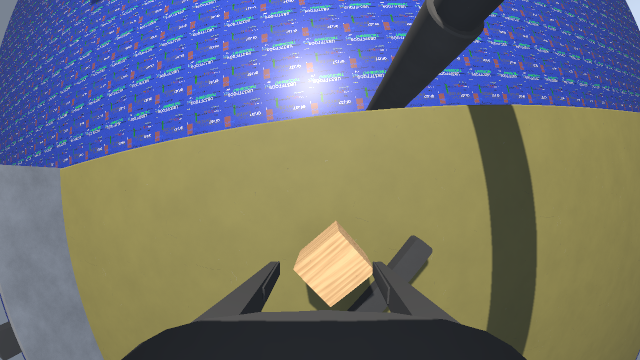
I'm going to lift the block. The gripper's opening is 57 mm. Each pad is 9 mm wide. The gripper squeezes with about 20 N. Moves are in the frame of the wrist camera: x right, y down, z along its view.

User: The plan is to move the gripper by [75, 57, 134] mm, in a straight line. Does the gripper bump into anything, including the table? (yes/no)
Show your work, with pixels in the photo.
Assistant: Path of the gripper's tip: [326, 268] to [387, 274]
Height above the table: 137 mm to 1 mm
After 86 mm, a finger hits the block at [335, 278].
Answer: yes

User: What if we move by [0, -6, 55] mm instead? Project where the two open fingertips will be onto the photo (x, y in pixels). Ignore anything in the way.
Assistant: [290, 238] and [360, 238]

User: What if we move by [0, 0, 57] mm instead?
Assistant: [290, 245] and [359, 245]
